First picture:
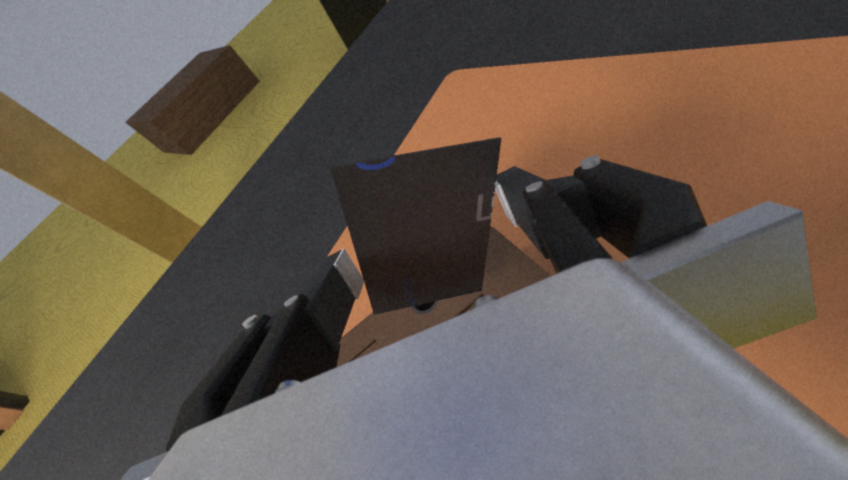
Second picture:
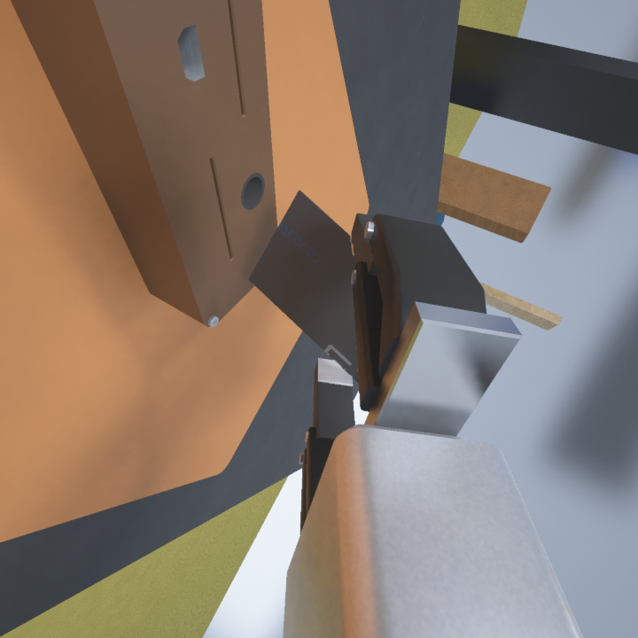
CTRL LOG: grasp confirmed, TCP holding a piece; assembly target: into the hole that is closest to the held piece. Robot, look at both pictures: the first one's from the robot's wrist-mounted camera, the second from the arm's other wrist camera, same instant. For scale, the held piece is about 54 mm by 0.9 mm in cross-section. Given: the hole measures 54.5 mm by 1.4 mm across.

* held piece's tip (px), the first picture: (428, 302)
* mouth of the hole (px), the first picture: (444, 326)
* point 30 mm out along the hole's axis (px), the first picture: (422, 303)
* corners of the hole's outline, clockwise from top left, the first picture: (406, 357), (481, 294), (482, 296), (407, 359)
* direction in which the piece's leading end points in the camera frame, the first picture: [0.05, 0.67, 0.74]
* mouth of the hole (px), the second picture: (223, 215)
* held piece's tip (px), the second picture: (271, 239)
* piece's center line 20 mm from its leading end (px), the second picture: (304, 269)
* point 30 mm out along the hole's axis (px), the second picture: (277, 239)
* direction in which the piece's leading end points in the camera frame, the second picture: [-0.73, -0.68, 0.07]
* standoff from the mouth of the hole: 25.9 mm
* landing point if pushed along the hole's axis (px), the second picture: (225, 218)
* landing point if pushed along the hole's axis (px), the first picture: (446, 322)
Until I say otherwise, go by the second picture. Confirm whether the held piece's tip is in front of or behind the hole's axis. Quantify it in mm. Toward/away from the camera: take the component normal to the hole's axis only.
2.5 mm behind
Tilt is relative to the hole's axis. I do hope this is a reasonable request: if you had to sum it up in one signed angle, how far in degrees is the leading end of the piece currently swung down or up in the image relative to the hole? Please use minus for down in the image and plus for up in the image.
+18°
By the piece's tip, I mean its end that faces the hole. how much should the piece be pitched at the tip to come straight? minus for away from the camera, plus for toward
-11°
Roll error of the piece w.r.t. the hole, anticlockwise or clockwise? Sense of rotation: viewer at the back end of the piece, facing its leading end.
clockwise
